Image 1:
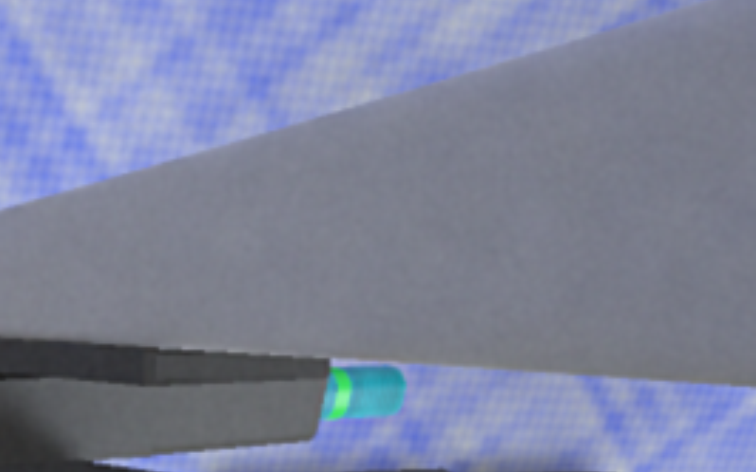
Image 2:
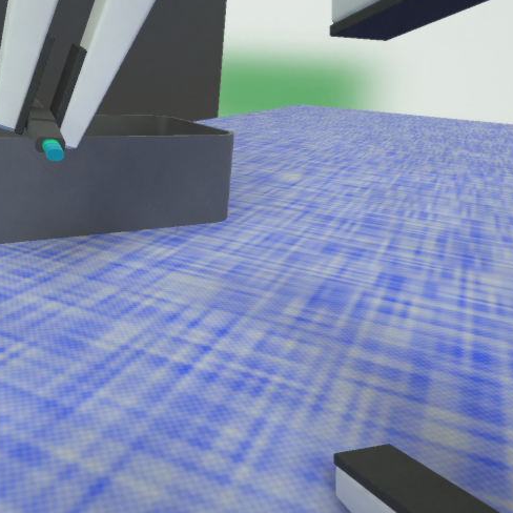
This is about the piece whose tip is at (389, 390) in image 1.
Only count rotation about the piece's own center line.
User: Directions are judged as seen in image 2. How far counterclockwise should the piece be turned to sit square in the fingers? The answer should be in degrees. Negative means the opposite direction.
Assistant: -14
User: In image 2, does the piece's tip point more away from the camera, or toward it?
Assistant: Toward
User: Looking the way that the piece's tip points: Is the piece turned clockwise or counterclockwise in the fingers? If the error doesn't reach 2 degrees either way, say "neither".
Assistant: Clockwise
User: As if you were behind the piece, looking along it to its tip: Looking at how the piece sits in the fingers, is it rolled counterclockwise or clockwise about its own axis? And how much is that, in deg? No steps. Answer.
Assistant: 14 degrees clockwise
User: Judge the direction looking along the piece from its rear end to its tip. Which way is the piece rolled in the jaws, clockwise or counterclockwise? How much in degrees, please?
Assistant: 14 degrees clockwise
